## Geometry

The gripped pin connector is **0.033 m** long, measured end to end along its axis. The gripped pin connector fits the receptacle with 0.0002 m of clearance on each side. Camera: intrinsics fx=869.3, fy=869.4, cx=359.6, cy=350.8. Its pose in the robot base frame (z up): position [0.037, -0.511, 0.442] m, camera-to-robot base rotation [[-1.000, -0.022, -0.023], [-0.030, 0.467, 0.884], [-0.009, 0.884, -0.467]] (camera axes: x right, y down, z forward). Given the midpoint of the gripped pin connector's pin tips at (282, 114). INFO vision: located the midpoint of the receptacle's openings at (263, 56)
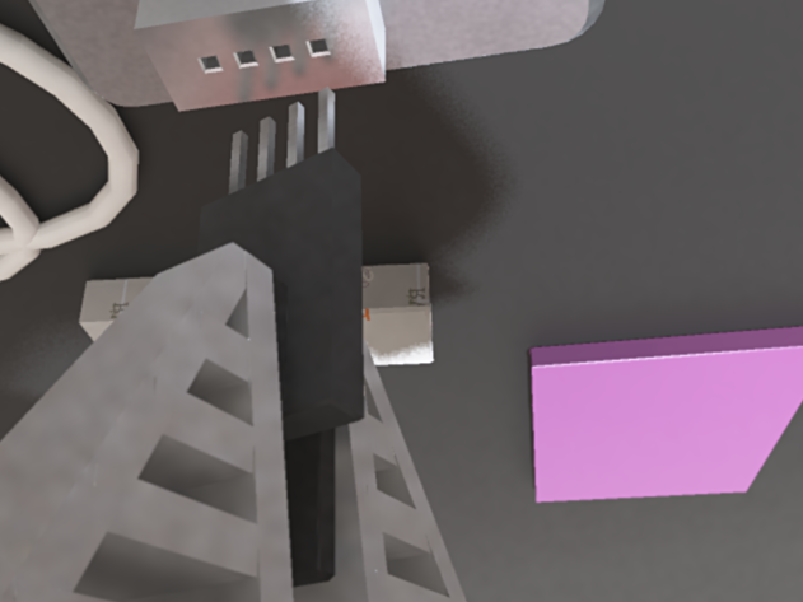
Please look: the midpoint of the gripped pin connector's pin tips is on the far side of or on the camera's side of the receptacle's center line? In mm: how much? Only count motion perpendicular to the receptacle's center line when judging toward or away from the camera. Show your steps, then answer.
Tip at (282, 114), receptacle at (263, 56)
Gap along the axis ≈ 2.3 mm
Pushed straight in, it lands at (283, 96)
Its miss has a component of 38.0 px away from the camera
Scale that way ≈ 7.73 px/mm
Offset = 38.0 / 7.73 = 4.9 mm
Answer: 4.9 mm to the far side
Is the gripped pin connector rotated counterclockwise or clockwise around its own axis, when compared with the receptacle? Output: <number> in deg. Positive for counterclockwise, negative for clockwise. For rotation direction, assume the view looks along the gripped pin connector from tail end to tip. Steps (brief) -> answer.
Across its tip, its midline runs from (236, 137) to (331, 90)
Matched to the receptacle, that would run from (225, 123) to (340, 105)
So it's rolled about 22° counterclockwise
Answer: 22
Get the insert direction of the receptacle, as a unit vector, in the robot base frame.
[0.00, 0.00, -1.00]
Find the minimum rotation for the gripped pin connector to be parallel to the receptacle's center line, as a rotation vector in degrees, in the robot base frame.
[0, 1, 0]
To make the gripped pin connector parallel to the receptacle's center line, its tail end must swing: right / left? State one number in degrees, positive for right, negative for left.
-1
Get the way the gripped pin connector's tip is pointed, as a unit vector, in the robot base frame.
[0.02, 0.00, -1.00]
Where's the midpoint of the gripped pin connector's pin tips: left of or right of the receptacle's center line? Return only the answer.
Right
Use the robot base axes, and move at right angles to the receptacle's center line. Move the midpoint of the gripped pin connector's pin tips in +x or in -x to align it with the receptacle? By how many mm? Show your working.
Move right ≈ -2.1 mm, along [-0.99, 0.11, 0.00]
Move away from the camera ≈ -4.9 mm, along [0.11, 0.99, 0.00]
x: -2.1 × -0.99 + -4.9 × 0.11 = 1.5 mm
Answer: 1.5 mm +x
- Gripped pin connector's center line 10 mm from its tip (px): (279, 196)
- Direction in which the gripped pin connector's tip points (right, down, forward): [-0.01, -0.88, 0.47]
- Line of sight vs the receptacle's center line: 44°
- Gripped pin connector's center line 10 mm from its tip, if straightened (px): (276, 197)
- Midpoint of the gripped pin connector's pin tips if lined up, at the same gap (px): (262, 74)
